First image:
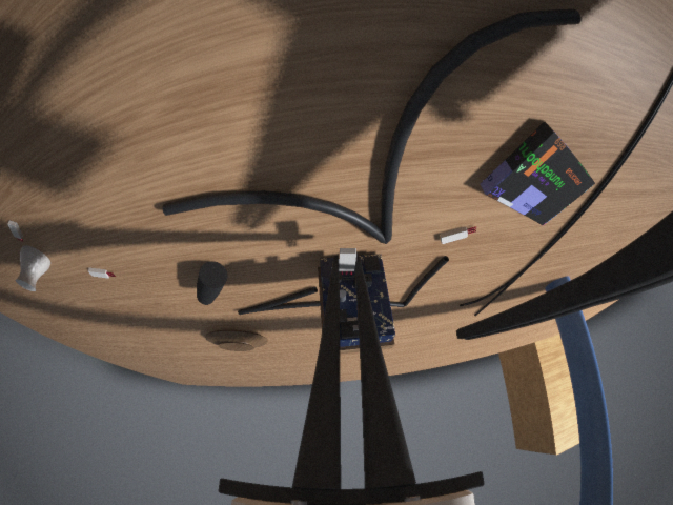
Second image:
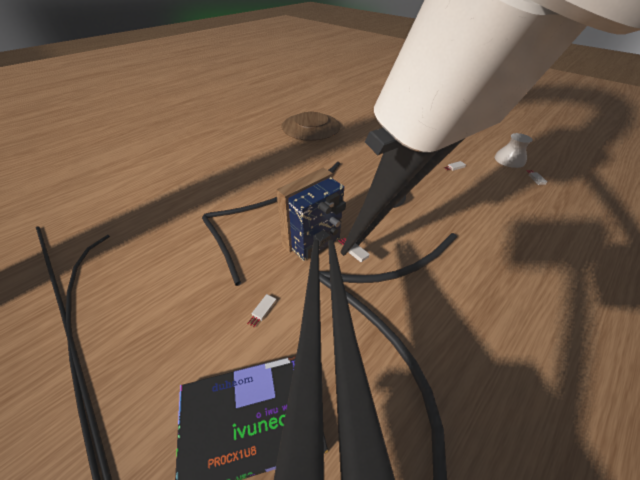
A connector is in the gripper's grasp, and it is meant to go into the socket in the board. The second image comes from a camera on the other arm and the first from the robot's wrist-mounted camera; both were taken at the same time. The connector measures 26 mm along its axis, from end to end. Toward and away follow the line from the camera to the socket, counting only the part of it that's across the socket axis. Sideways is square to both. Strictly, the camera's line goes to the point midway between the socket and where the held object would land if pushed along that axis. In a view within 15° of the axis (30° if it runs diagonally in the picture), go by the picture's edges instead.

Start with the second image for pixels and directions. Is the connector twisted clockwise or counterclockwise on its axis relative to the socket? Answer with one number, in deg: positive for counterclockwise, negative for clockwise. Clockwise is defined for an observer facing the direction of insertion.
-5
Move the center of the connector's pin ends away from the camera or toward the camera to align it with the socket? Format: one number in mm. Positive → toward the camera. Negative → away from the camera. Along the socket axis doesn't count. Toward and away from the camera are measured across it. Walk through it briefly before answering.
The second image: tip at (341,239), socket at (325,240)
The first image: tip at (346,273), socket at (363,277)
Let g be the gap along the axis, d the offset away from the second image's camera, and s the offset downward in the second image
s ≈ -8.7 mm
In the second image it looks 9.2 mm out along the axis: 0.86 g + 0.5 d + 0.01 s = 9.2
In the first image it looks -10.2 mm across the axis (right is positive): -0.78 d + 0.62 s = -10.2
Solving: g = 7.2 mm, d = 6.2 mm
=> +6.2
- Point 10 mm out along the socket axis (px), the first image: (364,270)
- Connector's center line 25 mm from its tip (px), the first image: (347,251)
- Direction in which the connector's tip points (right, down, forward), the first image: [0.00, 0.51, 0.86]
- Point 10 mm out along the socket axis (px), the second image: (333,247)
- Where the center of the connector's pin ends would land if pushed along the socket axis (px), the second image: (335,234)
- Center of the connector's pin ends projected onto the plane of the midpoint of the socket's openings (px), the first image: (346,279)
